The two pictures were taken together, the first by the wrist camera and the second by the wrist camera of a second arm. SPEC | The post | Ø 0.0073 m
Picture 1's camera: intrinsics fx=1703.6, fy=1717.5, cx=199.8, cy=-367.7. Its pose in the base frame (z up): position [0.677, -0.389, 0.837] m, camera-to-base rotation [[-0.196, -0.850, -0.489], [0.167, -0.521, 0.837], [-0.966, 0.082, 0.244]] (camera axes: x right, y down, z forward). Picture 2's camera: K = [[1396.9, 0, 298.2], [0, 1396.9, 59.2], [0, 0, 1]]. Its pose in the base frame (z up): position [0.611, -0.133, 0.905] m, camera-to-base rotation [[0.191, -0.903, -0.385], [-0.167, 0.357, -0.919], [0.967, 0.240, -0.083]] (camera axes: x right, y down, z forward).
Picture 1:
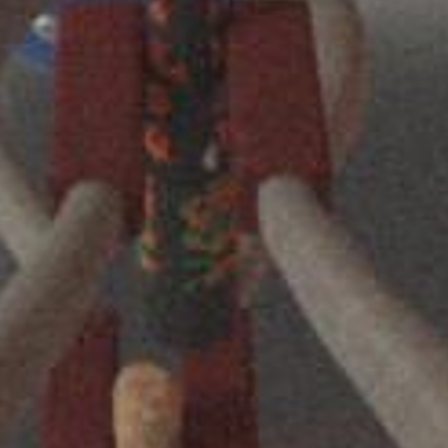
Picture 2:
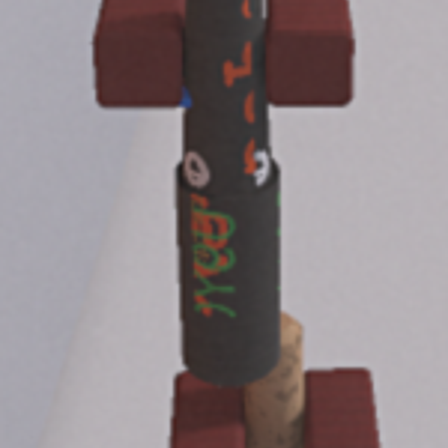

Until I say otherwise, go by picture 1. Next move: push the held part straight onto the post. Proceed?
No. Tilt the held part's rear end 5° towards the camera, pivoting on its leading end. Move the held part 5.0 mm left and 8.4 mm towards the camera. Then guide it straight on.
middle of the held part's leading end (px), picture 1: [189, 312]
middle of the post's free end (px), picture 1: [146, 384]
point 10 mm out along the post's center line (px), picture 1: [144, 325]
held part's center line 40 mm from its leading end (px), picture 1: [184, 33]
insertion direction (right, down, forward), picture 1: [0.00, 0.85, 0.53]
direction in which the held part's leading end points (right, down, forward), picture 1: [0.01, 0.89, 0.45]
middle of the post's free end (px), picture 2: [273, 320]
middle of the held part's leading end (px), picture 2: [230, 356]
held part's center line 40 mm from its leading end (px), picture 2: [224, 41]
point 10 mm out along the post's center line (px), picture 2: [272, 247]
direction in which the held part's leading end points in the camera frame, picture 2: [-0.01, 0.90, 0.44]
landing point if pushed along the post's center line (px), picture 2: [231, 360]
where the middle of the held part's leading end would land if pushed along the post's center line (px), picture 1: [189, 315]

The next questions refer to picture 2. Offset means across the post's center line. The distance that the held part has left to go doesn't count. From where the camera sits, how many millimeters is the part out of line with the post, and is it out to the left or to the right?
5.0 mm, to the left

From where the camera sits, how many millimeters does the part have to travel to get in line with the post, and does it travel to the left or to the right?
5.0 mm, to the right
